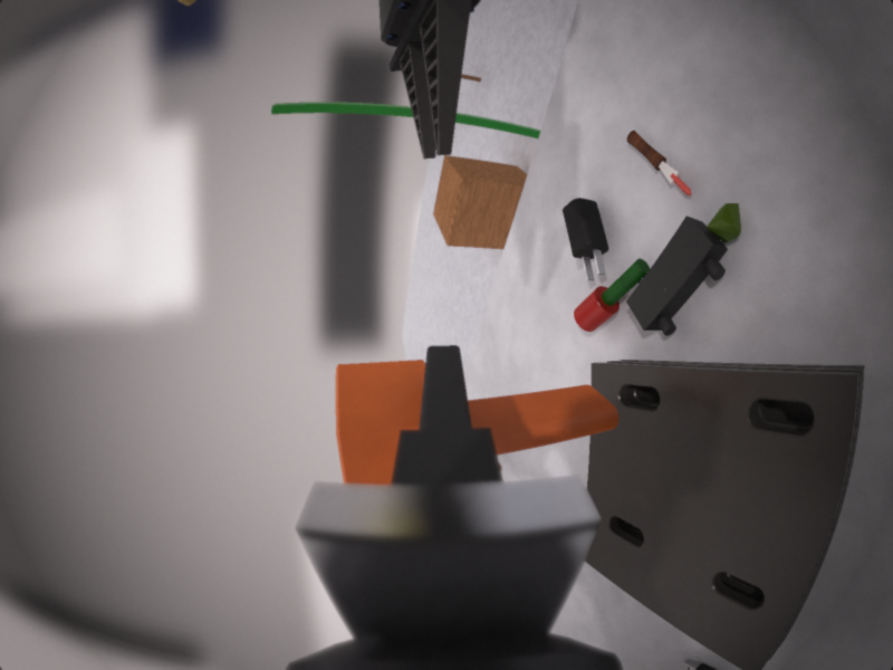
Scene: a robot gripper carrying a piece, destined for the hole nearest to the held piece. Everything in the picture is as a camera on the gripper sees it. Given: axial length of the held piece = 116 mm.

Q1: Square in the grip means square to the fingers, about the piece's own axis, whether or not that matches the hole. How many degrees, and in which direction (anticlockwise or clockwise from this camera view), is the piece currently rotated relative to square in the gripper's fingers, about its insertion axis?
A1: 6°, clockwise

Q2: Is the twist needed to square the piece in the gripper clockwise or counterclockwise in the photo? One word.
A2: counterclockwise

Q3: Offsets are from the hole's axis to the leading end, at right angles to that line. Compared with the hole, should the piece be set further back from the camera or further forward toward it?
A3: Further back

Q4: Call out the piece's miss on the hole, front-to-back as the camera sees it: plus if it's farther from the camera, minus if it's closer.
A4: -2.2 mm

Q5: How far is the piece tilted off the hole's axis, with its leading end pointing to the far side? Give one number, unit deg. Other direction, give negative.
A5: -1

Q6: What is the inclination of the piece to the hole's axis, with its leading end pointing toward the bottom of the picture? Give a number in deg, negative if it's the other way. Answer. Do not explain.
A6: -1

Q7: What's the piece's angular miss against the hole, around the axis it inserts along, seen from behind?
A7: 24 degrees clockwise

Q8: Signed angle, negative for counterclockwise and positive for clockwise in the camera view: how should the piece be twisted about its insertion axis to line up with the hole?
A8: -24°

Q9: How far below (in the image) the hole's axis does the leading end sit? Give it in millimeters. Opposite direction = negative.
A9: 0.5

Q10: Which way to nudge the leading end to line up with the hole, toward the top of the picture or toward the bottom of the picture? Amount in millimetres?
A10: up, 0.5 mm

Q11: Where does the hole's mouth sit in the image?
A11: [637, 397]

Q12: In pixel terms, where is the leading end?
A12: [600, 405]

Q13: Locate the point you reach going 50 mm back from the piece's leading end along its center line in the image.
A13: [508, 422]

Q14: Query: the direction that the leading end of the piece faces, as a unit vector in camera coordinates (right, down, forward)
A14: [0.96, -0.04, 0.28]

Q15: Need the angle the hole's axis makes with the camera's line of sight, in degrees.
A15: 43°

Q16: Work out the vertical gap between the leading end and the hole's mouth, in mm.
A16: 29.6 mm

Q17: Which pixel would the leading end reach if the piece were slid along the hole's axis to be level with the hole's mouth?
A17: [640, 397]

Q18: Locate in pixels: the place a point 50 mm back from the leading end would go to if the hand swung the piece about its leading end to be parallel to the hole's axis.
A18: [508, 421]
